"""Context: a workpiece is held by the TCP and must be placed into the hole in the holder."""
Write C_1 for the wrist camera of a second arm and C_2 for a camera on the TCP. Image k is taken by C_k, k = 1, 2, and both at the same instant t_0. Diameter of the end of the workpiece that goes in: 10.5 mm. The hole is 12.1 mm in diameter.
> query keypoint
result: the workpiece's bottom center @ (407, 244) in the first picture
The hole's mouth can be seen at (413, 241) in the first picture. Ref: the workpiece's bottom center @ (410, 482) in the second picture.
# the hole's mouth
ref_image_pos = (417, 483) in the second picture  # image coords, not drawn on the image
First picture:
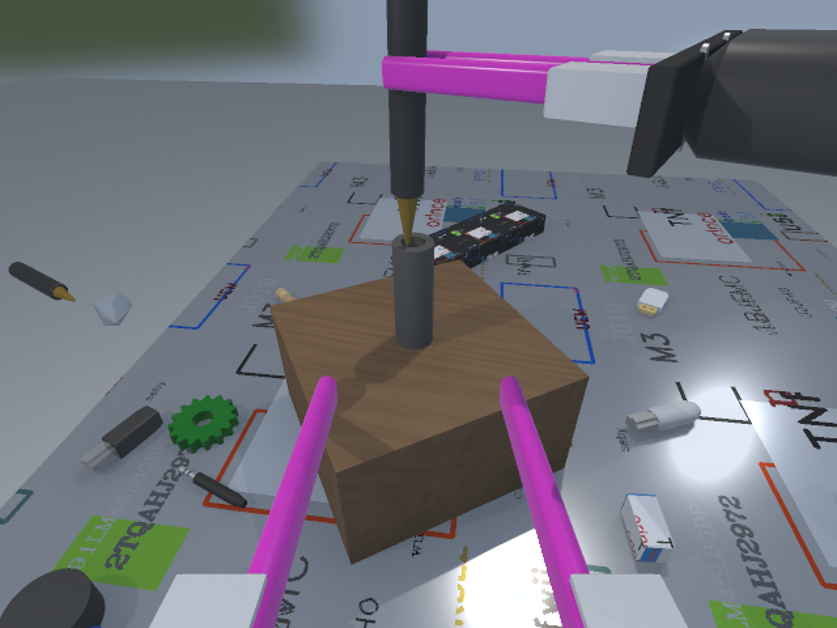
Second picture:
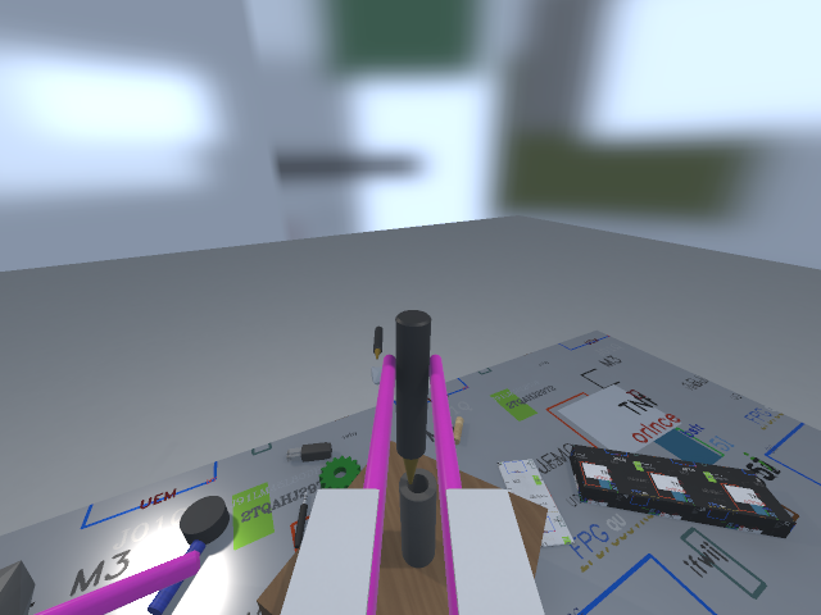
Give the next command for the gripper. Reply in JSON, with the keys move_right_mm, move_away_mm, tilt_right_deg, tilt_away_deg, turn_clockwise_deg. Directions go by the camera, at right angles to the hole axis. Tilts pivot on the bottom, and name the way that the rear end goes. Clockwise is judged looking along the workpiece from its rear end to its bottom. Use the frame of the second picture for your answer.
{"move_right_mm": 4.1, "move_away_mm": -0.4, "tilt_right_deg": -2, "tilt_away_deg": 0, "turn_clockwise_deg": 0}

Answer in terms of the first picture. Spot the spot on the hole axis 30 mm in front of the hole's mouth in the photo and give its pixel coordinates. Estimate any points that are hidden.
(412, 182)

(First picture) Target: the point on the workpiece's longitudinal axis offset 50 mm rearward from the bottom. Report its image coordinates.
(407, 138)

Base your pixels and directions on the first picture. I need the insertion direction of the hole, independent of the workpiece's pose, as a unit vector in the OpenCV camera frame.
[0.00, 0.81, 0.58]

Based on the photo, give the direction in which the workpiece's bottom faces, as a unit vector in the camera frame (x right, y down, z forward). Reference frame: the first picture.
[-0.01, 0.83, 0.56]

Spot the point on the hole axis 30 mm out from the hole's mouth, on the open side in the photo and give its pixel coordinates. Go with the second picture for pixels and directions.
(417, 443)

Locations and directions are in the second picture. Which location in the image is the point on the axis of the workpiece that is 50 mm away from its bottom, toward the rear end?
(411, 412)

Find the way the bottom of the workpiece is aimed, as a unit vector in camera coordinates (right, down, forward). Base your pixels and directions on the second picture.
[-0.02, 0.91, 0.42]

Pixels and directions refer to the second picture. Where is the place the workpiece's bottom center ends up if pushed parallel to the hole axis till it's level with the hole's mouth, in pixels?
(410, 483)

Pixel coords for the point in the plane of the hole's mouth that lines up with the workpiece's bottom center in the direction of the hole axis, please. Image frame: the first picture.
(407, 244)

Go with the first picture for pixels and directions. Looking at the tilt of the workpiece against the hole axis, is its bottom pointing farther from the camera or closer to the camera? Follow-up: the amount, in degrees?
Closer, 1°
